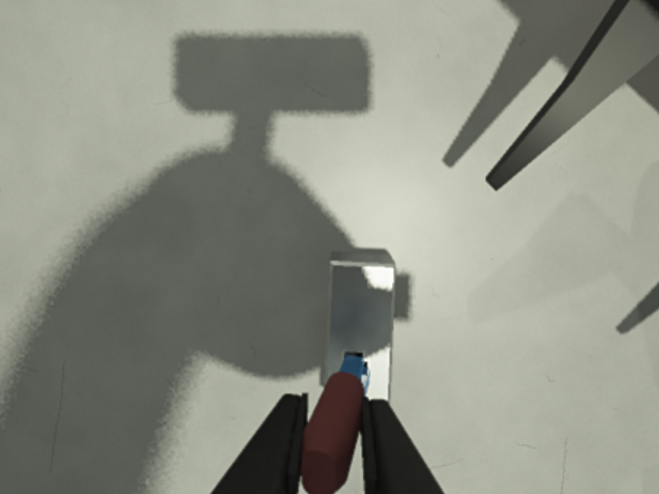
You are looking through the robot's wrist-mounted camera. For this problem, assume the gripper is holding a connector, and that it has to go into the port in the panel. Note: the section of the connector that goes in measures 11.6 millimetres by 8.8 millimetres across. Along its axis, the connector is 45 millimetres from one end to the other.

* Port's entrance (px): (353, 367)
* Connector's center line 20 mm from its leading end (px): (342, 407)
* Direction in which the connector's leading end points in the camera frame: [0.25, 0.00, 0.97]
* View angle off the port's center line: 28 degrees
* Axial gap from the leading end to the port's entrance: 13 mm
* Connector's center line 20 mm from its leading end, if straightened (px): (356, 408)
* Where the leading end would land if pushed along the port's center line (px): (353, 354)

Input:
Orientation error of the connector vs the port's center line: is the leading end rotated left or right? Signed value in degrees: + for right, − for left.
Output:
13

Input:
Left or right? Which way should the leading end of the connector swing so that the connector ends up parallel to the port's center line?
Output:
Left

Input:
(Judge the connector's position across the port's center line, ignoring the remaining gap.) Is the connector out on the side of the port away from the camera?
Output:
No

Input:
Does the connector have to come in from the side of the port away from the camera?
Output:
No

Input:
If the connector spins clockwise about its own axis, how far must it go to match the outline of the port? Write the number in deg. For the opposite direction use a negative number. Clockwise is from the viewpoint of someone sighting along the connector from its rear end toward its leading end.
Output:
1
